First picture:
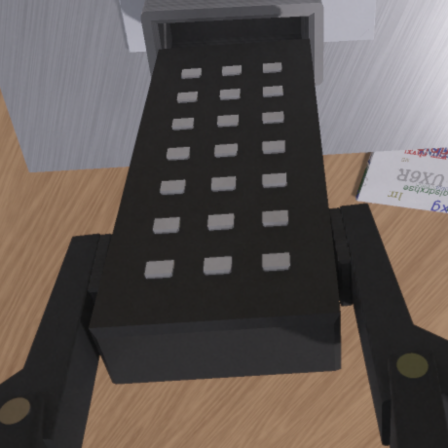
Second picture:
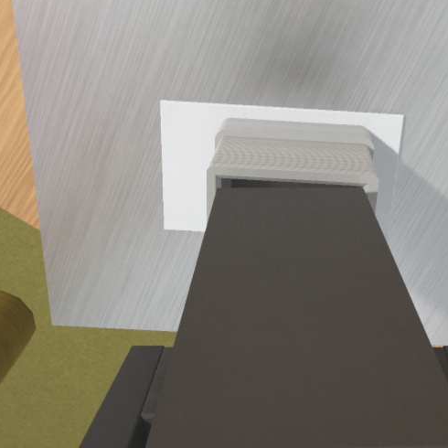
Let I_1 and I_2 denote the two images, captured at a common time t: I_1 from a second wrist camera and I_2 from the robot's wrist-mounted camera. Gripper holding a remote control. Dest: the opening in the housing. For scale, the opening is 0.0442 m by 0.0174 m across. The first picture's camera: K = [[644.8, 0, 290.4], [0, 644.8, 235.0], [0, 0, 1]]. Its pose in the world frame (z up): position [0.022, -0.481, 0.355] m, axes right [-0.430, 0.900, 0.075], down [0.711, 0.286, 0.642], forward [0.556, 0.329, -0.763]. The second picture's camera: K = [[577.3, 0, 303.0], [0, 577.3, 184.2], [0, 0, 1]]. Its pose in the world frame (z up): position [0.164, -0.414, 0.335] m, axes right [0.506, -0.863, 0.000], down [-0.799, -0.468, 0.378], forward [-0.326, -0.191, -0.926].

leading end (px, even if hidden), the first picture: [237, 67]
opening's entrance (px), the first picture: [235, 50]
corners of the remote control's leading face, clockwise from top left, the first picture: [164, 50], [305, 41], [307, 83], [173, 93]
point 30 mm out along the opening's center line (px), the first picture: [236, 98]
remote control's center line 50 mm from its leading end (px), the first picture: [231, 171]
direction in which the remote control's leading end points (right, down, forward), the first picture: [-0.03, -0.68, 0.73]
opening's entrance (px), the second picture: [291, 209]
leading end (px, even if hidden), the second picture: [290, 211]
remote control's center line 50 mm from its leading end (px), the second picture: [296, 297]
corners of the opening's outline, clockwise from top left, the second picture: [220, 179], [364, 188], [358, 238], [220, 230]
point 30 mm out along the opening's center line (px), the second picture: [288, 257]
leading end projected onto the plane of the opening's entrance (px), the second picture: [290, 202]
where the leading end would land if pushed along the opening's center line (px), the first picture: [237, 57]

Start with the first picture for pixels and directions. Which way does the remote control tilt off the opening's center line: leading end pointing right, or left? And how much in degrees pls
right, 2°

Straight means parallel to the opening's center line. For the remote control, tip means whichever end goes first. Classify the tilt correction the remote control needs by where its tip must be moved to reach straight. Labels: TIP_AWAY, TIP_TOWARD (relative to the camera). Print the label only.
TIP_AWAY

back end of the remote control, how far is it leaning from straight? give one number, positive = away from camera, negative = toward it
+3°

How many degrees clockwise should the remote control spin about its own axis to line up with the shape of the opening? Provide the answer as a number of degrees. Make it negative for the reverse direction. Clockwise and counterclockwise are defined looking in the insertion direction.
2

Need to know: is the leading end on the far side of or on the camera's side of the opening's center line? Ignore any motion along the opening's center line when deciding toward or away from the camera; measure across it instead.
far side

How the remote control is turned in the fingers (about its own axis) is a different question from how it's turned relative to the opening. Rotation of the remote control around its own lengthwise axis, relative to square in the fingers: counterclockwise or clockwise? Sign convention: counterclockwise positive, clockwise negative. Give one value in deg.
-1

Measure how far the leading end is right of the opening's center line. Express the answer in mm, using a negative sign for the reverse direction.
0
